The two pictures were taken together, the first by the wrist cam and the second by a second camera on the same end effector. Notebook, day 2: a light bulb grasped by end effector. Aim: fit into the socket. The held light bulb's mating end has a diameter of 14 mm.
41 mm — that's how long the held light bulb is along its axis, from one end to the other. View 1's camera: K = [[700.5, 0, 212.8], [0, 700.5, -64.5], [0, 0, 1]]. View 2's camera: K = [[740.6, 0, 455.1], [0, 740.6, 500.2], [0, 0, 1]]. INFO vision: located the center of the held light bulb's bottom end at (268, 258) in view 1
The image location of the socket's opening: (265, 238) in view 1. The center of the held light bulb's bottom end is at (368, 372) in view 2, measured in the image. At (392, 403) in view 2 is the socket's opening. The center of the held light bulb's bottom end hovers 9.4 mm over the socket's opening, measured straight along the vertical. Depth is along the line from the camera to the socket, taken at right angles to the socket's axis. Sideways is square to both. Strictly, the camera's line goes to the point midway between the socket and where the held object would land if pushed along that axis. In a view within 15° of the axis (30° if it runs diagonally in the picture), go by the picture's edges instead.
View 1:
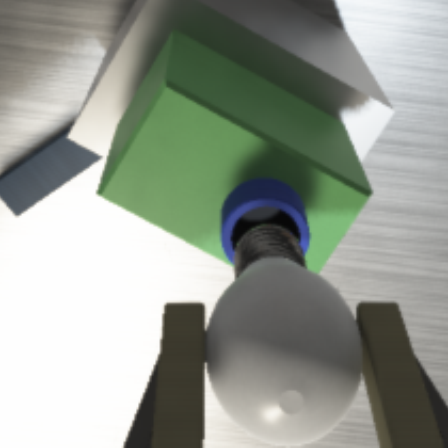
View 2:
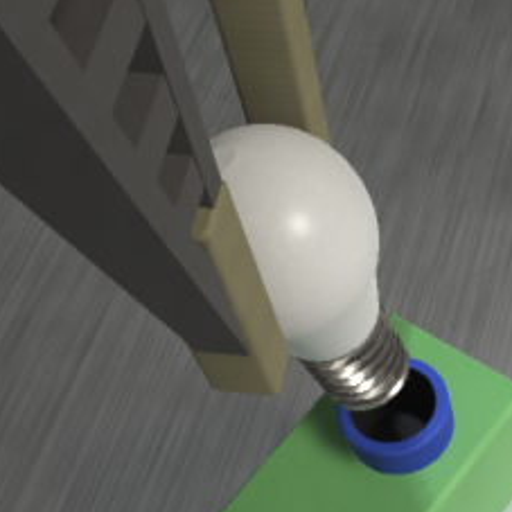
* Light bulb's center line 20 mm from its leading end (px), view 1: (277, 315)
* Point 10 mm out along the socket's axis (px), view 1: (269, 269)
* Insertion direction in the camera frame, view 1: [0.00, -0.17, 0.98]
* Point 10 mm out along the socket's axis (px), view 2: (379, 370)
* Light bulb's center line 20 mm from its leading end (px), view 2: (310, 288)
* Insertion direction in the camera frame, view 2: [0.11, 0.38, 0.92]
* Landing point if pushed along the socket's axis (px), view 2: (380, 403)
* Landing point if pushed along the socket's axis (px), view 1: (265, 229)
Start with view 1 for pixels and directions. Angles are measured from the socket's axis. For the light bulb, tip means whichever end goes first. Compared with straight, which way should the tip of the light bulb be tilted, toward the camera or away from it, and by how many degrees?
Toward the camera, 9°
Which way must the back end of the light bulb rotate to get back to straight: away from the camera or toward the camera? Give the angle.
Away from the camera, 9°
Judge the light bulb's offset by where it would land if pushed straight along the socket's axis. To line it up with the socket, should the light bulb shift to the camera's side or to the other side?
the other side
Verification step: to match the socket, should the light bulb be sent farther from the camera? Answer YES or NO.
YES
